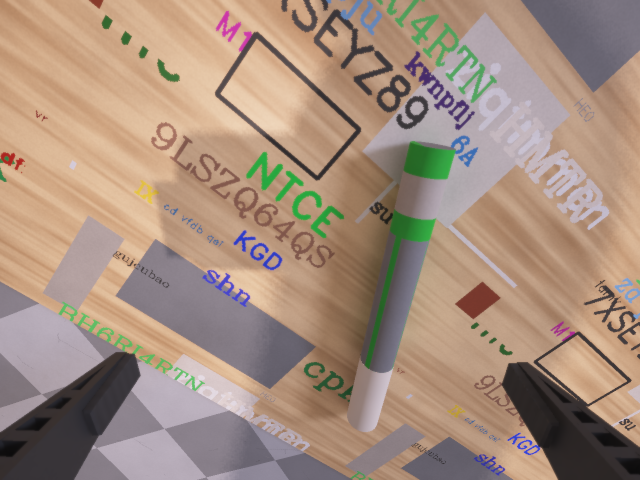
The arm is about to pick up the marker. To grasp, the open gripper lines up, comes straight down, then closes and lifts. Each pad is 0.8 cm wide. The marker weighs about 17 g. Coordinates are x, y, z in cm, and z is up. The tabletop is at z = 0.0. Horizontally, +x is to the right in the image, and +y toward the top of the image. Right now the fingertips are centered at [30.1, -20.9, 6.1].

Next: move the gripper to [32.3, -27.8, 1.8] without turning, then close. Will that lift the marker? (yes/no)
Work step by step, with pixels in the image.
Open fingertips: [261, 407] and [472, 412]
Their height above the table: 1.8 cm
Way in: clear.
Between the pads: nothing. They close 0.2 cm short of it.
Answer: no

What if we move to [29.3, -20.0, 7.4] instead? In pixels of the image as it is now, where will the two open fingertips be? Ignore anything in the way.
[60, 374] and [504, 386]
